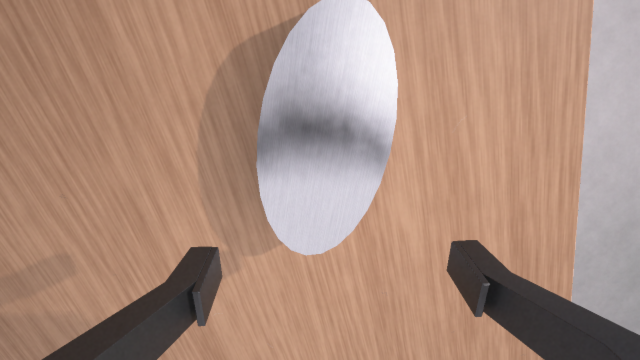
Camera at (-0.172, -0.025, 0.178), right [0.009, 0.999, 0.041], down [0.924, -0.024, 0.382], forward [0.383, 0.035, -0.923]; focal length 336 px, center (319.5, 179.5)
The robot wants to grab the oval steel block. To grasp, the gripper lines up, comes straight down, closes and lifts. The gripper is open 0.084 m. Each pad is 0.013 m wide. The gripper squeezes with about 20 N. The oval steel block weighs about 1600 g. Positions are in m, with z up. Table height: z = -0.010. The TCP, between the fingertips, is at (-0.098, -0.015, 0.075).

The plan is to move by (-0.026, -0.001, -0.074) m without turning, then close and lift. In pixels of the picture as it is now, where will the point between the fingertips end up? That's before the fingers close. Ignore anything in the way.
(323, 137)

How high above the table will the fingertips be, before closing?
0.011 m

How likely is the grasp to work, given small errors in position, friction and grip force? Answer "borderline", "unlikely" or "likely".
borderline
